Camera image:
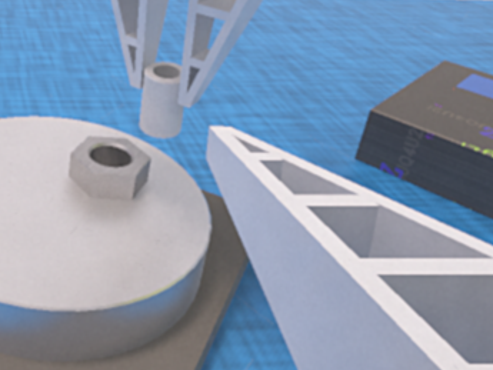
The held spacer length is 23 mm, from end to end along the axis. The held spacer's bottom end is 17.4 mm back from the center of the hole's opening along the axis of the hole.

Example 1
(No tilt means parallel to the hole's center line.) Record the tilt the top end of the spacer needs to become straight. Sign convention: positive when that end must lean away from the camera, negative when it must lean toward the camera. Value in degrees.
6°

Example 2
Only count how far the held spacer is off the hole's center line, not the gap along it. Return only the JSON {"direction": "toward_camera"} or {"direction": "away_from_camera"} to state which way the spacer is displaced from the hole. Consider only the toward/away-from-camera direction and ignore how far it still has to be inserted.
{"direction": "toward_camera"}

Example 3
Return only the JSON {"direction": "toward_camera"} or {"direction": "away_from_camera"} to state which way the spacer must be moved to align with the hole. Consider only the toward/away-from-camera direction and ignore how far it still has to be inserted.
{"direction": "away_from_camera"}

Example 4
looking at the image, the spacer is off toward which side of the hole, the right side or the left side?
the right side

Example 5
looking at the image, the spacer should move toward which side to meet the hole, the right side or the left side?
the left side

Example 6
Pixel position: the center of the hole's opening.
[111, 154]

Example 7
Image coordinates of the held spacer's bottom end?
[160, 126]

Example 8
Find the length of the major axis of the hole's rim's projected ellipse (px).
42 px

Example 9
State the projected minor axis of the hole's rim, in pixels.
22 px

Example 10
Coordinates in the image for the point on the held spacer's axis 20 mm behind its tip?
[165, 79]

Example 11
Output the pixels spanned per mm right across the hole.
2.6

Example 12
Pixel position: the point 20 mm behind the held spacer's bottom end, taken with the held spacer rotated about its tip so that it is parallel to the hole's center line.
[168, 76]

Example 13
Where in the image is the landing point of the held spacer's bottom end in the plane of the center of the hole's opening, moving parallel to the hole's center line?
[153, 166]

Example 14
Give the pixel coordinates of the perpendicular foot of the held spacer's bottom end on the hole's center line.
[116, 114]
